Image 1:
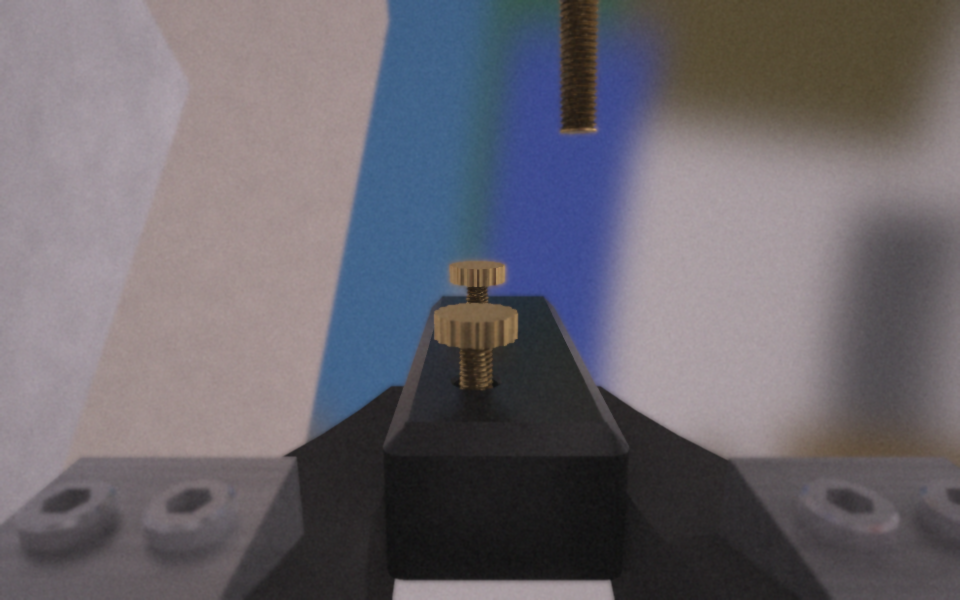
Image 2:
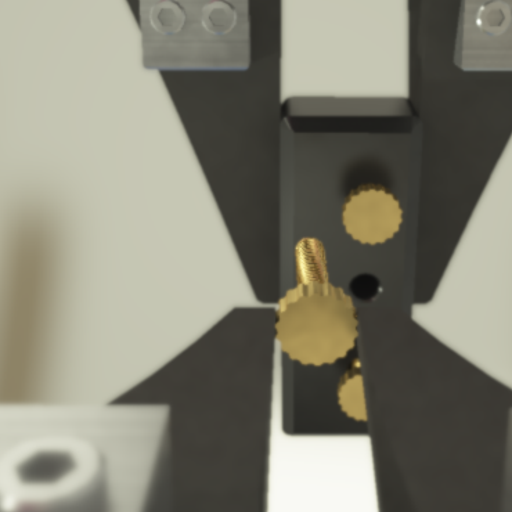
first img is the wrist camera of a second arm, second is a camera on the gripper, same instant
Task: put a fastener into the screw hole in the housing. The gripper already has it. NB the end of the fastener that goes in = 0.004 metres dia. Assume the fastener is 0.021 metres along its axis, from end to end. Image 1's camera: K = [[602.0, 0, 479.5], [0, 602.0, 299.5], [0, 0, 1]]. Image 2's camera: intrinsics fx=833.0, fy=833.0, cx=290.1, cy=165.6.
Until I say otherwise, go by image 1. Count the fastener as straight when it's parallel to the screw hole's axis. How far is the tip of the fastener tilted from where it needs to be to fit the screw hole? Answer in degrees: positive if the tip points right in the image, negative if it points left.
+2°
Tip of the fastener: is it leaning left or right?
Right.
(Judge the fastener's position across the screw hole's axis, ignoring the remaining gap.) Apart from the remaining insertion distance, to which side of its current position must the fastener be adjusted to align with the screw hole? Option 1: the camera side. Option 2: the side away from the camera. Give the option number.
2
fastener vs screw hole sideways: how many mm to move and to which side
12 mm, left
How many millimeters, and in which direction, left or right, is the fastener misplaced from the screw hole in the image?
12 mm, right
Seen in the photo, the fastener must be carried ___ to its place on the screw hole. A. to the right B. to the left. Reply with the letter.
B
